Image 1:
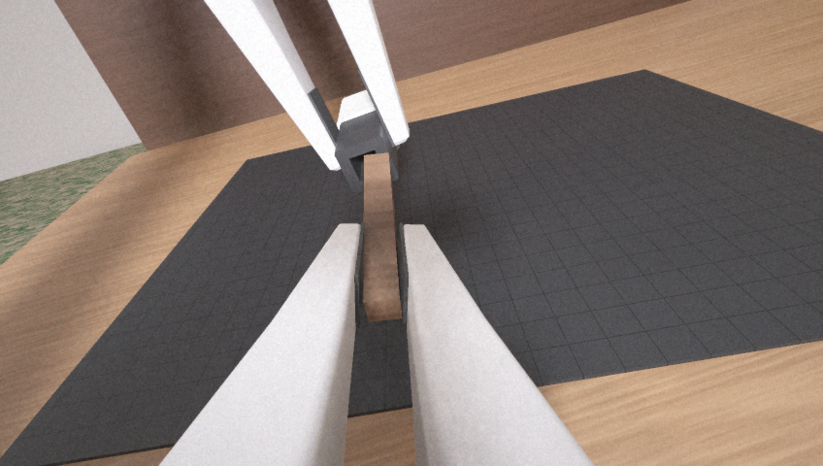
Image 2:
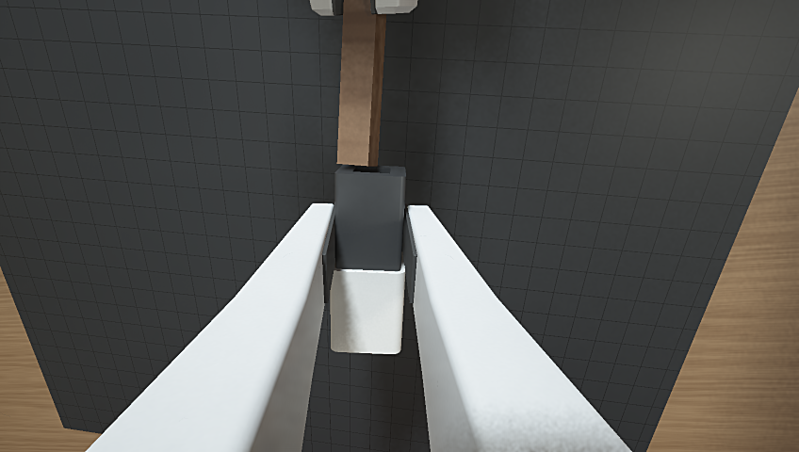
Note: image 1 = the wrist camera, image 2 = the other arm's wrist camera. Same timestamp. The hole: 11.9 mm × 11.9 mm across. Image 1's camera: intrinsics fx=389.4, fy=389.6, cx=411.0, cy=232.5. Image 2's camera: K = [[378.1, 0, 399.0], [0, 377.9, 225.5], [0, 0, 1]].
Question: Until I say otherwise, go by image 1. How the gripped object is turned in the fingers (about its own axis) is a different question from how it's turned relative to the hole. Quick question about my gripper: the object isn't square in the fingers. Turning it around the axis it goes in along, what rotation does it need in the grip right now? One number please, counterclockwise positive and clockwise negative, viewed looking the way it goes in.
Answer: -7°

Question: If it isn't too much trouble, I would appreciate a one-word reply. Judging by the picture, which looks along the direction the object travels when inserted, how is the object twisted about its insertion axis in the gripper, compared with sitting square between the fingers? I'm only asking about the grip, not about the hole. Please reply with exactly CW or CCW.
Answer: CCW

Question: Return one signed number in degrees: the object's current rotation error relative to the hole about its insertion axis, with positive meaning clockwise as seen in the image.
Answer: 14

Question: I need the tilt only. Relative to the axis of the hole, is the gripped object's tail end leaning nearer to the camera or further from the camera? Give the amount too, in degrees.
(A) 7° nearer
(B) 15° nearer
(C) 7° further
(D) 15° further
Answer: C

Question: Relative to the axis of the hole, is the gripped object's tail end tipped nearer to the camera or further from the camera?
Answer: further

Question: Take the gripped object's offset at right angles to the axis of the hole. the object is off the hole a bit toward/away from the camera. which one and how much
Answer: toward, 1.8 mm

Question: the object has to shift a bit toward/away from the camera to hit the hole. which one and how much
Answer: away, 1.8 mm
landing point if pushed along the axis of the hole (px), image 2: [357, 169]
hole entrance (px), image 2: [372, 169]
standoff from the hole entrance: 1.4 mm
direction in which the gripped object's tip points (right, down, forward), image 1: [-0.08, -0.70, 0.71]
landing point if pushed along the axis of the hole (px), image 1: [377, 162]
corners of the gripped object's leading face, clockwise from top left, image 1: [363, 155], [388, 152], [391, 172], [367, 175]
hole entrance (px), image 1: [367, 166]
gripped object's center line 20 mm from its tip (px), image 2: [361, 102]
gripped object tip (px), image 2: [357, 164]
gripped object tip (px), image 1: [377, 164]

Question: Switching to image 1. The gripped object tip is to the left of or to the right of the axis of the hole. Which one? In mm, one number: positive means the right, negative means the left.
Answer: 4.6

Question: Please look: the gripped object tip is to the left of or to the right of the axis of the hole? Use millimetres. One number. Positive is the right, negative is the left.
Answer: 4.6

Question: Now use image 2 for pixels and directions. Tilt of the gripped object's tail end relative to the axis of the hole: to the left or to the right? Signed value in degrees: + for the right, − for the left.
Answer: 2

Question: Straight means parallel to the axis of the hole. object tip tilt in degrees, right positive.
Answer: -2

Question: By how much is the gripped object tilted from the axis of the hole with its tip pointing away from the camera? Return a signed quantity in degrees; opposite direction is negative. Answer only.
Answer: -7

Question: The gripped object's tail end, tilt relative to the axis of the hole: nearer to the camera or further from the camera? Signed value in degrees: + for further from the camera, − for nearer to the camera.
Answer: 7
